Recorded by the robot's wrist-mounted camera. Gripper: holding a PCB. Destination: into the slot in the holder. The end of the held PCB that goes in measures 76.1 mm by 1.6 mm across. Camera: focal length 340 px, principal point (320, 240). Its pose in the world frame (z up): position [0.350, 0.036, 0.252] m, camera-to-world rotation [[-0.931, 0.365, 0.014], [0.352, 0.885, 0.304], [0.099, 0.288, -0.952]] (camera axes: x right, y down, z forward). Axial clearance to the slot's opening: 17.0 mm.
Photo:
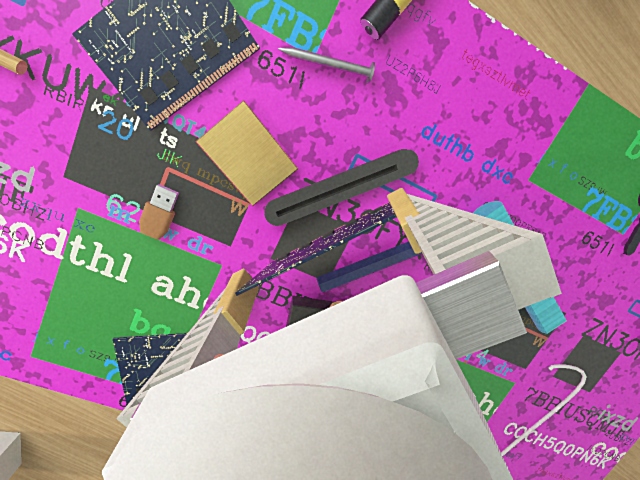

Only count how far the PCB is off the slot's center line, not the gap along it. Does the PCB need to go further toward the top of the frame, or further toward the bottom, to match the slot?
Further toward the top

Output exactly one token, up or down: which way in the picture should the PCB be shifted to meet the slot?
up

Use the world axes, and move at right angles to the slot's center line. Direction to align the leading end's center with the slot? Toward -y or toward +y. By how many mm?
18 mm -y

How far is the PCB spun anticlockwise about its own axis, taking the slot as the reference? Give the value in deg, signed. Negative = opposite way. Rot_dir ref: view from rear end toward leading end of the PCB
7.7

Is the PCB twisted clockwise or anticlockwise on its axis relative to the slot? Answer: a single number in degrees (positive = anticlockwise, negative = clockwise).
7.7

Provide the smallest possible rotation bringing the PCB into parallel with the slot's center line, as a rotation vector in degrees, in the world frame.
[-11, -12, 0]

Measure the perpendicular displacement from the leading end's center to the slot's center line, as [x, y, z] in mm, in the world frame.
[-13.8, -18.3, 0.0]

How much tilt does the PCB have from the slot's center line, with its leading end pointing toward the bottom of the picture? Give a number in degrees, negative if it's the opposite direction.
5.8

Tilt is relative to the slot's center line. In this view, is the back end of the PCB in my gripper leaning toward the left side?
Yes

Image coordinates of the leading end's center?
(329, 233)

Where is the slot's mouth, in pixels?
(336, 190)

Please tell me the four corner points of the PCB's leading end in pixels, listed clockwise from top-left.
(275, 259), (386, 203), (388, 205), (276, 262)

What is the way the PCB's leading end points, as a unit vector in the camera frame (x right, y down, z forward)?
[0.16, -0.19, 0.97]

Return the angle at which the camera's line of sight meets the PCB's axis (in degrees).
12.5

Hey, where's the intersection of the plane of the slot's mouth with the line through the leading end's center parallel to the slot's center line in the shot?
(325, 226)

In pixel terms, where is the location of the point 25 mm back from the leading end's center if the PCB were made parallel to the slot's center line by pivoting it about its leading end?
(335, 247)

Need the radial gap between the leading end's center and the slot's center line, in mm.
23

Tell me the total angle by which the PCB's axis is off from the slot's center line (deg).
16.0
